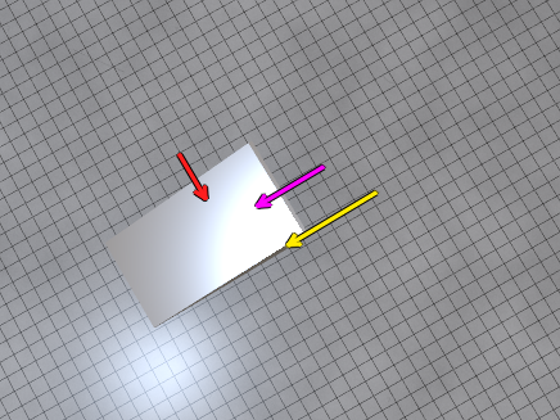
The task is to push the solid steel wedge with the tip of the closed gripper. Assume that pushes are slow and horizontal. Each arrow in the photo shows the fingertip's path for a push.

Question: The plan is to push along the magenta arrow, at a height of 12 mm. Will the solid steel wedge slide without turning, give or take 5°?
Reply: Yes.
